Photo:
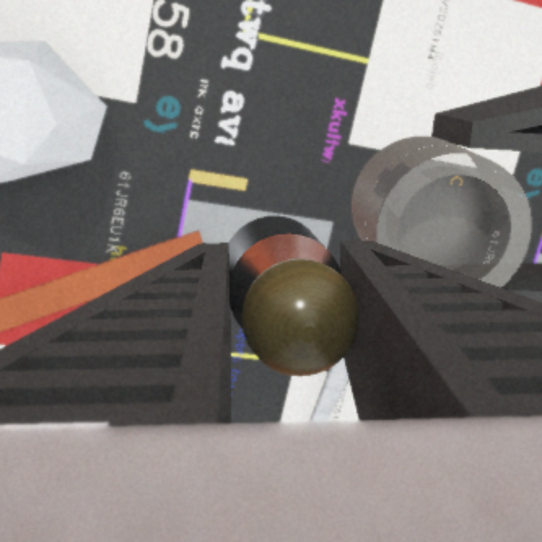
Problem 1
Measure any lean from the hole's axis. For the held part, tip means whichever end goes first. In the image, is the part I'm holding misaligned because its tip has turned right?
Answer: No
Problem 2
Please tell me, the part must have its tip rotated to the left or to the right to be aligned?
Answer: To the right.
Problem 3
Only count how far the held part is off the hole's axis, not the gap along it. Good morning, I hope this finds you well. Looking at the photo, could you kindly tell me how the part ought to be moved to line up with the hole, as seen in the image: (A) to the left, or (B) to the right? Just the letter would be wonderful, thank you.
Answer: B
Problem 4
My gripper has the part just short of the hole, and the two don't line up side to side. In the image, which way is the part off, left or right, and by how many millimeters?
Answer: Left, 28.5 mm
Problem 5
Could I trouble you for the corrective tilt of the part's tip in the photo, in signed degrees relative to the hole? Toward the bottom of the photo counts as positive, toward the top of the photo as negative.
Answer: -2.5°
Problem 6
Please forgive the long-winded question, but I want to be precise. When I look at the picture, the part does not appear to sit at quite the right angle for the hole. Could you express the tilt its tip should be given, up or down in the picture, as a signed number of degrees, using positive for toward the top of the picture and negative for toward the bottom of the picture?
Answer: +2.5°
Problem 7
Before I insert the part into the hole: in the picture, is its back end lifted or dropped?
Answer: Lifted
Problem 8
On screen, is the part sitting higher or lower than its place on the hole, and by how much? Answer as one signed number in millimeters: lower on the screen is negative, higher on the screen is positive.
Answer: -4.8 mm
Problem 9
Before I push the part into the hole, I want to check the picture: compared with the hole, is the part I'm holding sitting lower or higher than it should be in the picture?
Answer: lower
